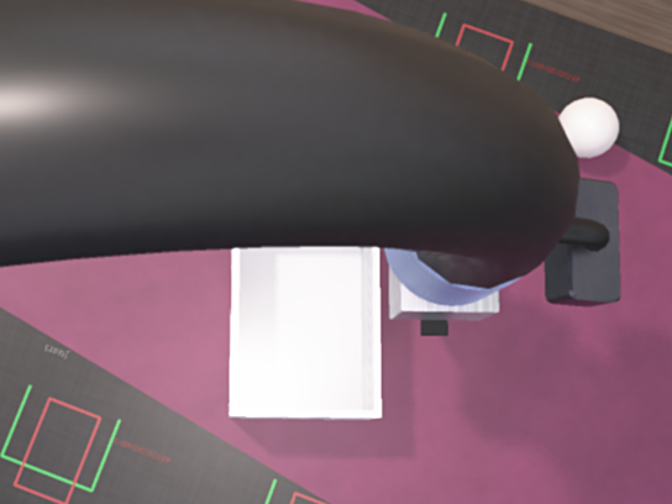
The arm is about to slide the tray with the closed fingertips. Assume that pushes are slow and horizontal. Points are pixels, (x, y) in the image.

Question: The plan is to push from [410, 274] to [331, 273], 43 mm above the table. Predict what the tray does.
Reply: It slides, and turns counterclockwise by about 10° (seen from above).

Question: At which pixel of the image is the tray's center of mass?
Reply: [301, 314]

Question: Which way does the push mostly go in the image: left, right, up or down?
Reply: left
